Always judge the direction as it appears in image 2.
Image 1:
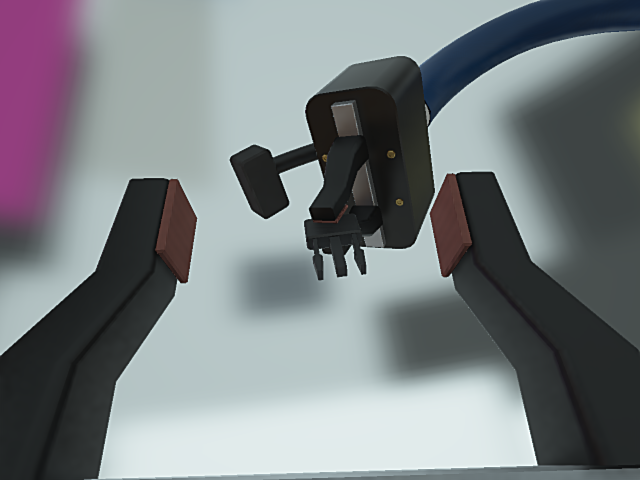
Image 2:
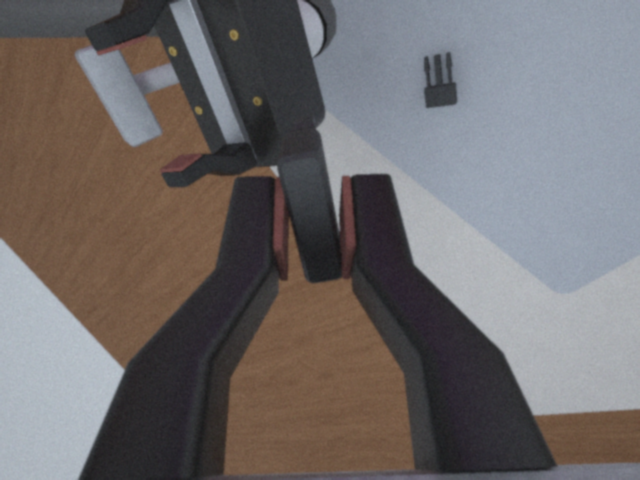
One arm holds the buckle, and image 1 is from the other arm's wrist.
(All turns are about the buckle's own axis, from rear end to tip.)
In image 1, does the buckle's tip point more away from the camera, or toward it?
toward
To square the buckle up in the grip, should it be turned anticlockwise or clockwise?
clockwise
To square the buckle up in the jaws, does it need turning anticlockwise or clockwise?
clockwise
